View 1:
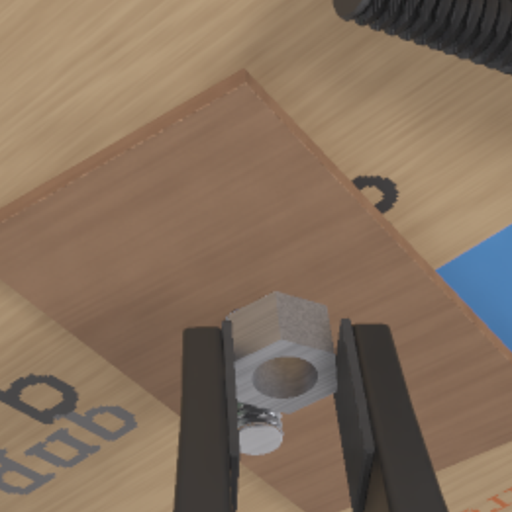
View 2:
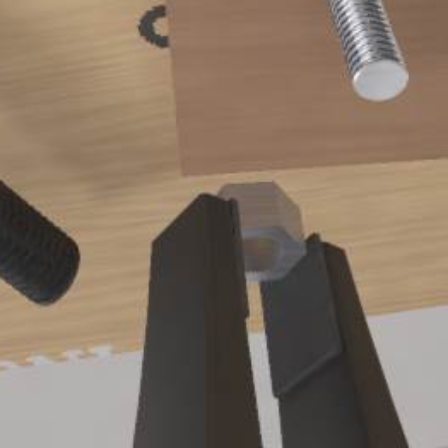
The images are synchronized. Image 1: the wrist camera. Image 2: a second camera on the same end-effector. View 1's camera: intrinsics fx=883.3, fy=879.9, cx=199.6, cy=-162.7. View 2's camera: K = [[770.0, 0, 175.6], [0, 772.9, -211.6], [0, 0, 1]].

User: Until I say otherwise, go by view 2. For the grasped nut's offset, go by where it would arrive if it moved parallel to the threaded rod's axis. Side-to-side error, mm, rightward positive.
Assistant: -22.2 mm
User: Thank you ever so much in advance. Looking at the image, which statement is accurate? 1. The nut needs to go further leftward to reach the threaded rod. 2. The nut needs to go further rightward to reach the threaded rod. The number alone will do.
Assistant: 2
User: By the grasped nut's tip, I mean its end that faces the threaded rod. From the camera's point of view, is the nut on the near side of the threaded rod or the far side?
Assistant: The far side.
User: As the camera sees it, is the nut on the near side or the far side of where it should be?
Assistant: the far side
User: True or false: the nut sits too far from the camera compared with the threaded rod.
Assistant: True
